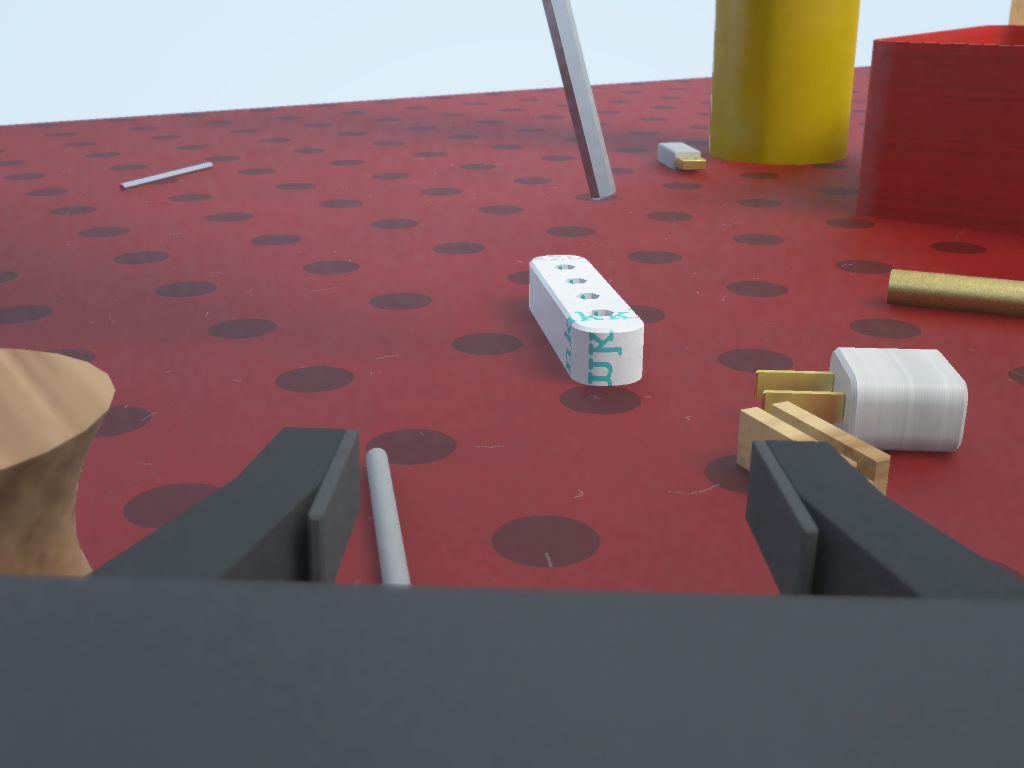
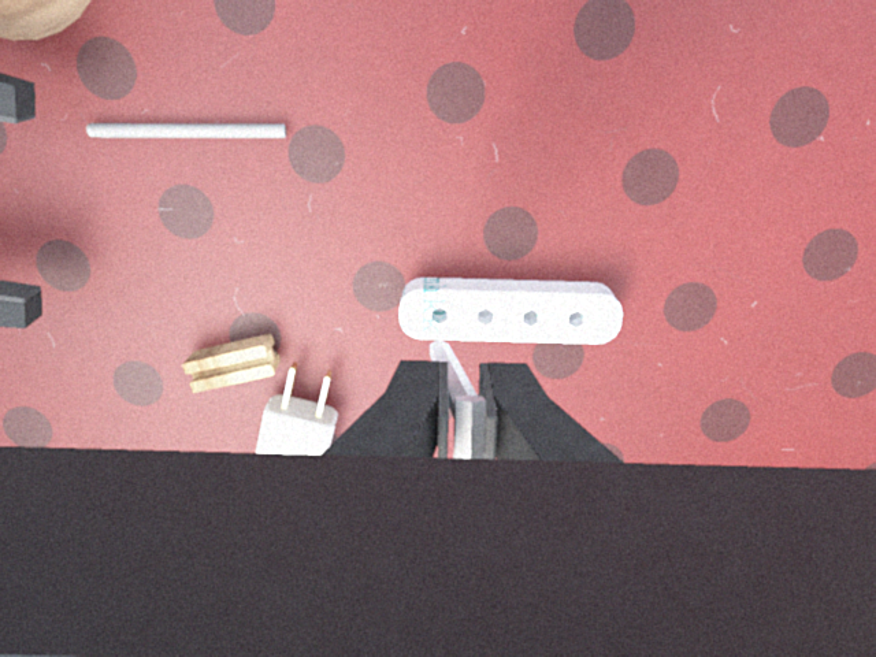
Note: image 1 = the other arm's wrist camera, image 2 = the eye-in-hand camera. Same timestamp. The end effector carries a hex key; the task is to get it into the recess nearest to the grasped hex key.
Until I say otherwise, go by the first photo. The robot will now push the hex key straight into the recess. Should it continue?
Not yet. Tilt the hex key's back end 15.1° to the right, pivoting on its leading end. Then guide it straight in.
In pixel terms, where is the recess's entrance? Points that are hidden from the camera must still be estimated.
(601, 312)
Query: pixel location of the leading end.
(604, 196)
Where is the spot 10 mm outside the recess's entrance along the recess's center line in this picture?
(602, 273)
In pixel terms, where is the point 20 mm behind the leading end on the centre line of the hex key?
(583, 113)
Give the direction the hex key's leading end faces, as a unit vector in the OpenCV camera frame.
[0.26, 0.92, 0.30]
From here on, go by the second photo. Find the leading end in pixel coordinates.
(439, 349)
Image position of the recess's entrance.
(439, 315)
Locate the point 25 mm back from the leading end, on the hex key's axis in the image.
(445, 363)
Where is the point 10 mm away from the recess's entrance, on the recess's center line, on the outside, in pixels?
(439, 326)
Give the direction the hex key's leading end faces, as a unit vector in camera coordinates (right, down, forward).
[-0.07, -0.12, 0.99]
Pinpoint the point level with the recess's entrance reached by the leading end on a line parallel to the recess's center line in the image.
(439, 315)
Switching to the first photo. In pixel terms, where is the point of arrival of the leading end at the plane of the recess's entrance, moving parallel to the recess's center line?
(601, 312)
